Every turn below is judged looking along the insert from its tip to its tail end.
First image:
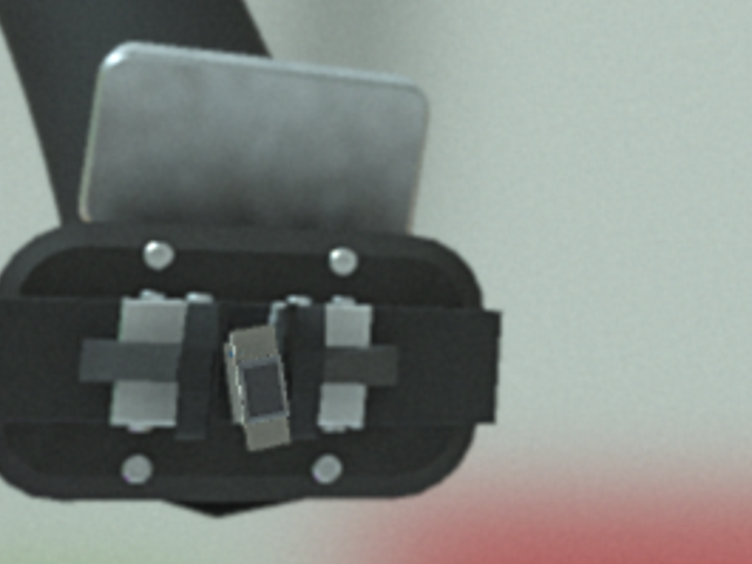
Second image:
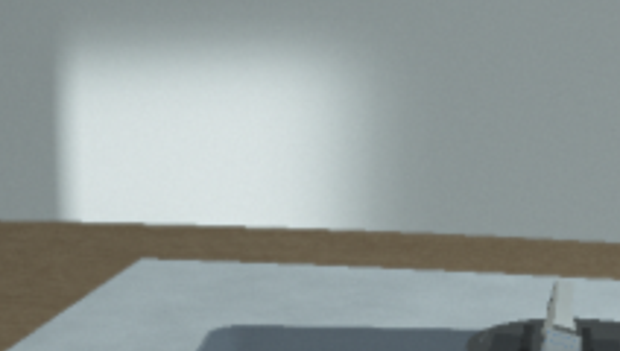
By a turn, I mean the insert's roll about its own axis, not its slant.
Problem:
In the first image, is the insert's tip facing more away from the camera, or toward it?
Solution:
toward
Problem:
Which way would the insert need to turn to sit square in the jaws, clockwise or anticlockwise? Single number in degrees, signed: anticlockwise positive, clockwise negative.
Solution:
-13
